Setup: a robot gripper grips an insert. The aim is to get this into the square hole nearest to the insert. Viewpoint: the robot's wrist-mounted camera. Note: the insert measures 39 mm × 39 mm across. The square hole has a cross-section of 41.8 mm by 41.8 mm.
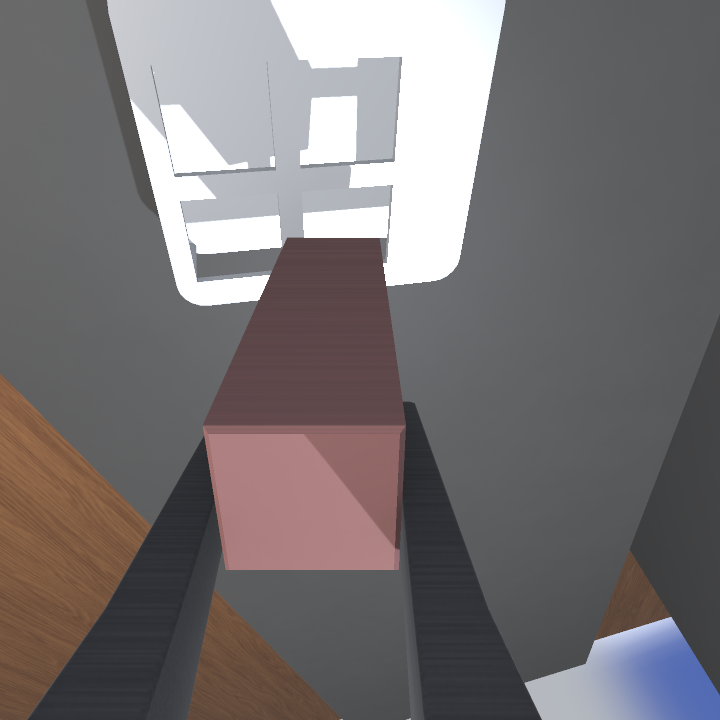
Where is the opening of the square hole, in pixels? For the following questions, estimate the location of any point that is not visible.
(347, 229)

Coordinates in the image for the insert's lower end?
(334, 280)

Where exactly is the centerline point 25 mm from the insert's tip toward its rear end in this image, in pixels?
(332, 301)

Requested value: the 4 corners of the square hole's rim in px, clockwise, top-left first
(301, 191), (393, 184), (387, 263), (305, 271)

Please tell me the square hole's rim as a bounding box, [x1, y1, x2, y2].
[301, 184, 393, 271]

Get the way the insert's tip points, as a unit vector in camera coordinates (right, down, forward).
[0.00, -0.46, 0.89]

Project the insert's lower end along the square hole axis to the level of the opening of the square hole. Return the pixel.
(322, 244)

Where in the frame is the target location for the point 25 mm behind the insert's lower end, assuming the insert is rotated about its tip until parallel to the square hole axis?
(345, 315)

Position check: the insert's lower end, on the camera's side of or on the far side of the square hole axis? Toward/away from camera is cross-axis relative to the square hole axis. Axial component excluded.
far side

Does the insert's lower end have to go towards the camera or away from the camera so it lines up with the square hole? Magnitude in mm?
2.5 mm towards

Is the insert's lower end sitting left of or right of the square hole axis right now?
left

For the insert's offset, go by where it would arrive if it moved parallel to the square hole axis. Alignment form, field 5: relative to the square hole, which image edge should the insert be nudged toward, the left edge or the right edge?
Right edge

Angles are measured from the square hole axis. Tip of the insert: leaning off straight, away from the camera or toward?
Away

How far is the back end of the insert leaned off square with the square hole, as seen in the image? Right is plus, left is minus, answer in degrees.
-7.0°
